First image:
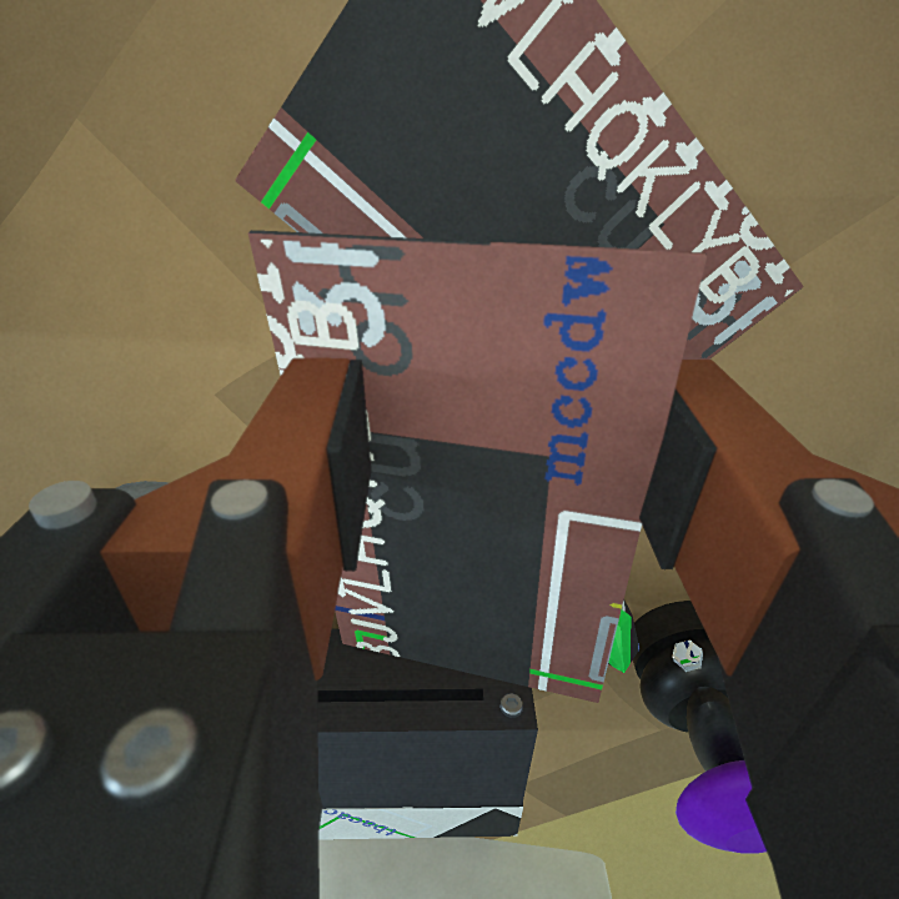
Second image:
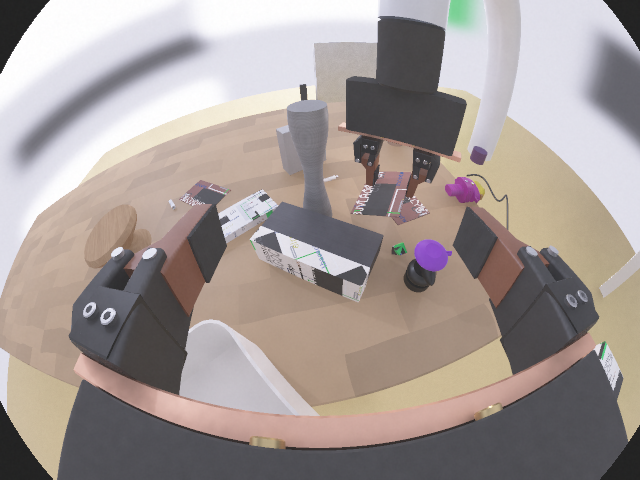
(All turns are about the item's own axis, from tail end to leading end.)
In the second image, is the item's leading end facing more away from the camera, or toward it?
toward
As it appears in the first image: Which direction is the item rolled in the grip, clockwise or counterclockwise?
clockwise
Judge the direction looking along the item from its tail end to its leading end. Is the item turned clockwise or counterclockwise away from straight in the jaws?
clockwise
